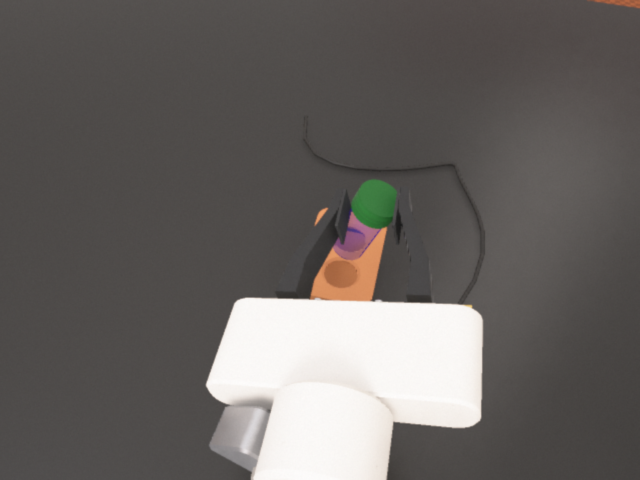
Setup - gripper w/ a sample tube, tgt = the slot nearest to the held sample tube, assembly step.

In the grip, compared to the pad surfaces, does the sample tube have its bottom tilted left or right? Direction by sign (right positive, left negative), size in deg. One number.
-33

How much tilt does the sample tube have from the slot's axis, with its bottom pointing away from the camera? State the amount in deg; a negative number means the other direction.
+2

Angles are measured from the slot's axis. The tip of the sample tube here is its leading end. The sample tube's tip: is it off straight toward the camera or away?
Away, by 2°.

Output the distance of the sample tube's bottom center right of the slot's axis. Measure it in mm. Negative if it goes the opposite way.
+2.0

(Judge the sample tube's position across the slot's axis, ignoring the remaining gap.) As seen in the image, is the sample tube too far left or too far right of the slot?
Too far right

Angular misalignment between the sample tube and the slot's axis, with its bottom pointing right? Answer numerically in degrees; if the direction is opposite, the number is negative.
-17
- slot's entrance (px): [341, 272]
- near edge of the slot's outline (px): [339, 286]
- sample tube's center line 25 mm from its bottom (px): [360, 227]
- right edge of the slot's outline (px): [357, 274]
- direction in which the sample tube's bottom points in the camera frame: [-0.33, 0.53, 0.78]
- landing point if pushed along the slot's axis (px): [343, 273]
